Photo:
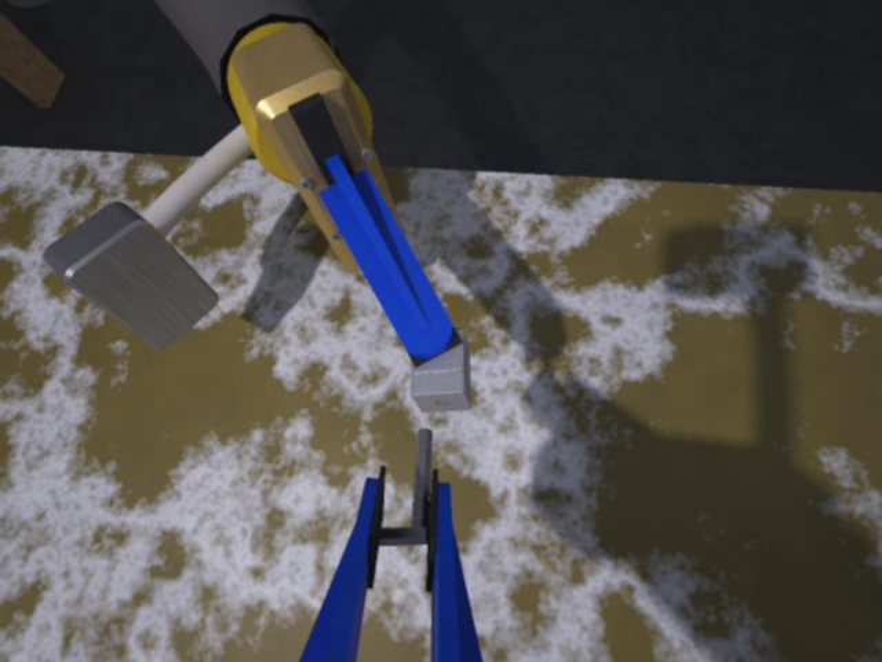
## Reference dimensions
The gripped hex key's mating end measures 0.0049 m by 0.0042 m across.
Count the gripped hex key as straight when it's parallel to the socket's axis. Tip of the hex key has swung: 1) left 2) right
2
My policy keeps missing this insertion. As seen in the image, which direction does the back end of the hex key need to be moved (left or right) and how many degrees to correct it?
Right, 2 degrees
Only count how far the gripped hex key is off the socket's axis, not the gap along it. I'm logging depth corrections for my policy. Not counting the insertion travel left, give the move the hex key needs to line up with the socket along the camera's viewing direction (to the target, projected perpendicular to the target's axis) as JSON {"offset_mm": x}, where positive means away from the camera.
{"offset_mm": 6.6}
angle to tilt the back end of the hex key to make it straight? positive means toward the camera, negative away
-11°
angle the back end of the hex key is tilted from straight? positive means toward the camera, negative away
+11°
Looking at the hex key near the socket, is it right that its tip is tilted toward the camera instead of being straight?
No
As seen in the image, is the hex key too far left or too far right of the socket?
Too far left
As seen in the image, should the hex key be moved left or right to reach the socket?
Right
